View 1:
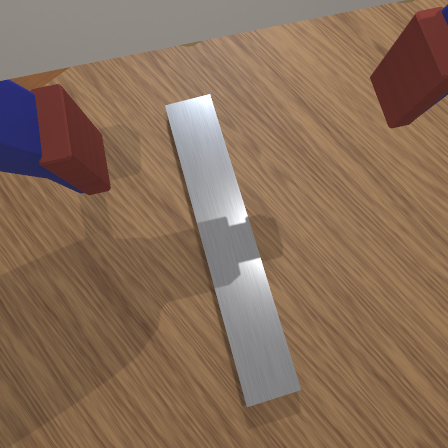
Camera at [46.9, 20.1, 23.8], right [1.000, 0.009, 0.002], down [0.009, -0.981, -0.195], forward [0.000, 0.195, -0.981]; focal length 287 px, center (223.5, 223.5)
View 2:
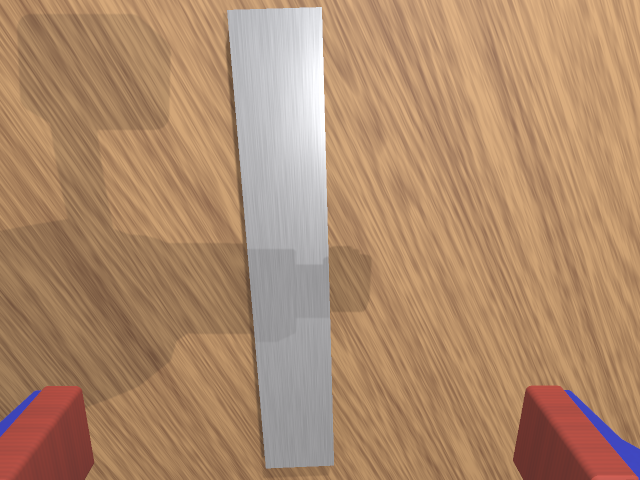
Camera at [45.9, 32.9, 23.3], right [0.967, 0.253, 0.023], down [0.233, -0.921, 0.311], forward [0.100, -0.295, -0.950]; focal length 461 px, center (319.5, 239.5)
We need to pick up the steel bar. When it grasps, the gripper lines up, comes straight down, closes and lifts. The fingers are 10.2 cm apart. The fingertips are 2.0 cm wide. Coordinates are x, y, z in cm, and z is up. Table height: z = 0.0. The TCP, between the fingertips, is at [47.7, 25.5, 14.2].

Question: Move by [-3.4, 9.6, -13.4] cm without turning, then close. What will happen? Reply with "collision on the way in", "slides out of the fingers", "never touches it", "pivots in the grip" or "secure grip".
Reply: pivots in the grip

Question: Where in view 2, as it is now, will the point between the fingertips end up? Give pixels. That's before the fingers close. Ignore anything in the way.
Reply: [285, 27]

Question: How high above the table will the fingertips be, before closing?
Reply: 0.8 cm

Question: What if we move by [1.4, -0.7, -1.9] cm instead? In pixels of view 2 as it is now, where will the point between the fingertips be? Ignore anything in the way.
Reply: [347, 409]
